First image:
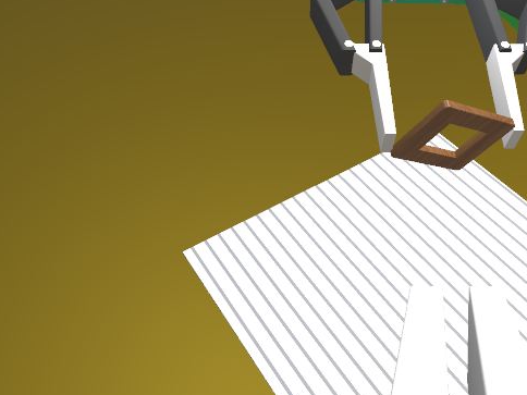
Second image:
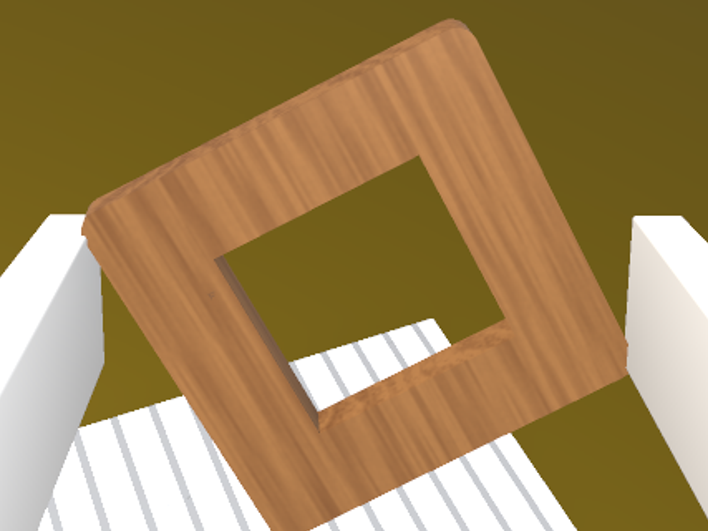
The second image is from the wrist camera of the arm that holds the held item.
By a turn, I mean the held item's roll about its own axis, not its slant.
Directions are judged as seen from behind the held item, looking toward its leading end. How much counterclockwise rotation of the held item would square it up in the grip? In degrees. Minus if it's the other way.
-28
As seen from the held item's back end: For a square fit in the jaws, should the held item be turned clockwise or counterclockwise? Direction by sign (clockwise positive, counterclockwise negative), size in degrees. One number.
28
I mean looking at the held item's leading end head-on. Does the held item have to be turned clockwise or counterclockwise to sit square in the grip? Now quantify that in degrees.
28° counterclockwise
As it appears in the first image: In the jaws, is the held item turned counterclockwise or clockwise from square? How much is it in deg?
28° clockwise
